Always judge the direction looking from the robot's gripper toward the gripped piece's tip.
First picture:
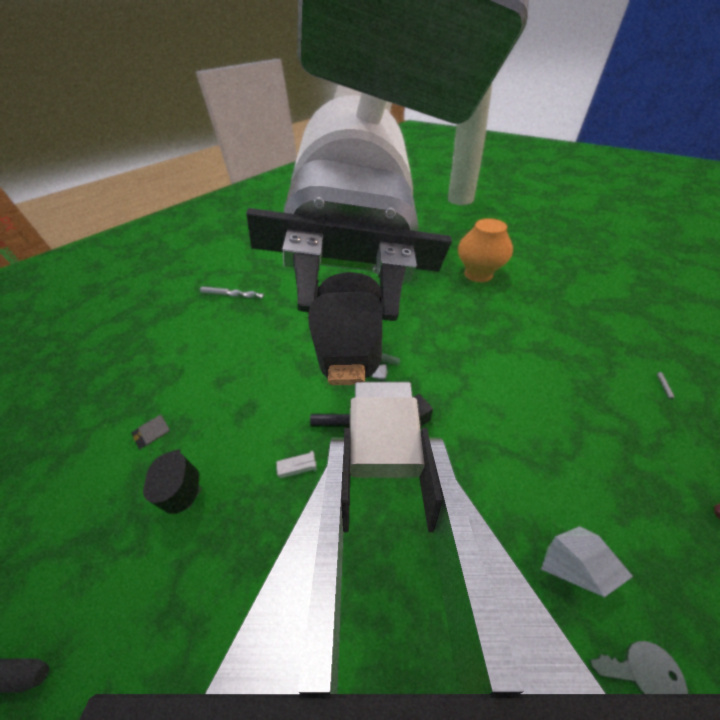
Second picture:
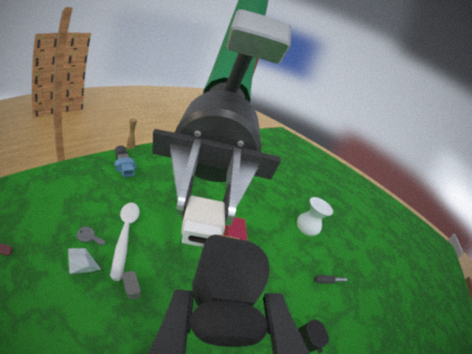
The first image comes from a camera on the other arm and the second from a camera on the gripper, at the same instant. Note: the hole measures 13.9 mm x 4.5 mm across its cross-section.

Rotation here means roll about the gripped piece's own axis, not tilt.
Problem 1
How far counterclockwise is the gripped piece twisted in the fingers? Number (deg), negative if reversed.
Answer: -11
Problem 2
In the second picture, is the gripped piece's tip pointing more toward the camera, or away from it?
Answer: away
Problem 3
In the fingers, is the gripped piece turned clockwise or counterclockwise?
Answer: clockwise
